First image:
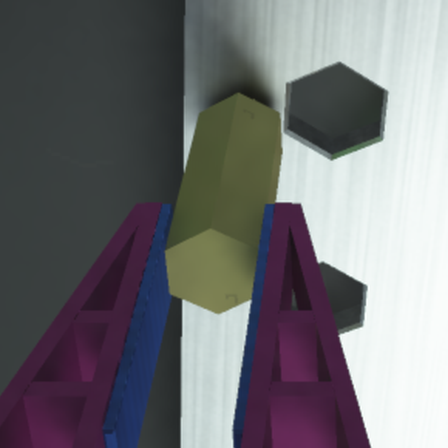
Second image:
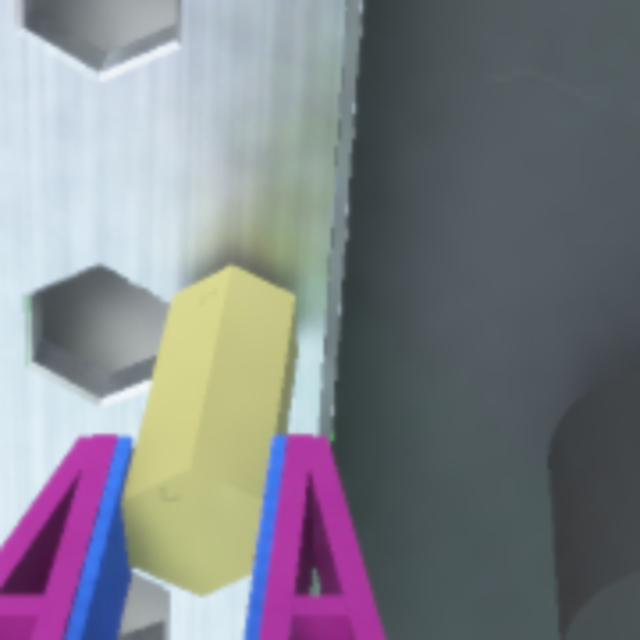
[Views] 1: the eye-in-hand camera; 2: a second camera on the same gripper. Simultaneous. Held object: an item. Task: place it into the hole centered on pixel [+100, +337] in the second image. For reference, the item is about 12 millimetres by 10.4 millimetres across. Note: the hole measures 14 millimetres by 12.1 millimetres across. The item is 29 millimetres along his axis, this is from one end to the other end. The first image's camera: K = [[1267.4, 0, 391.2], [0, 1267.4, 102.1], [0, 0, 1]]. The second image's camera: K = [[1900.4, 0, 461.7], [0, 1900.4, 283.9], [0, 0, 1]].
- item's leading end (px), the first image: (241, 132)
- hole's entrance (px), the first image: (335, 112)
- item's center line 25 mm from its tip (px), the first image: (218, 252)
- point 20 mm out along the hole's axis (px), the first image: (328, 202)
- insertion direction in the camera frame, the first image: [0.00, -0.52, 0.86]
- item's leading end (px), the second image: (236, 325)
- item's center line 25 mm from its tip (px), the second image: (202, 504)
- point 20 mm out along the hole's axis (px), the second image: (58, 475)
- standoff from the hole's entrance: 1.5 mm
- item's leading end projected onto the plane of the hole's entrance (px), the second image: (237, 315)
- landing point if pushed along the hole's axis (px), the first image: (242, 126)

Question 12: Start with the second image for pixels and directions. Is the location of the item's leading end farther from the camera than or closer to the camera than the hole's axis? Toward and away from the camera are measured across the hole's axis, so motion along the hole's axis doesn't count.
closer

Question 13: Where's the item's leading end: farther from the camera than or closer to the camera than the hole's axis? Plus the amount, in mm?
closer, 5.5 mm

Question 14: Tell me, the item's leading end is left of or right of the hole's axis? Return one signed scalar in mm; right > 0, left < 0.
11.1

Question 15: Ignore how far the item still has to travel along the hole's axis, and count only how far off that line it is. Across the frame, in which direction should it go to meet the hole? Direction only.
left

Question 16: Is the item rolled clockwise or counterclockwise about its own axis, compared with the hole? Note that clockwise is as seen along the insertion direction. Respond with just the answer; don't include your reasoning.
counterclockwise

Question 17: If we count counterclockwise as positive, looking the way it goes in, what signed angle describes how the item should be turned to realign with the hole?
-5°
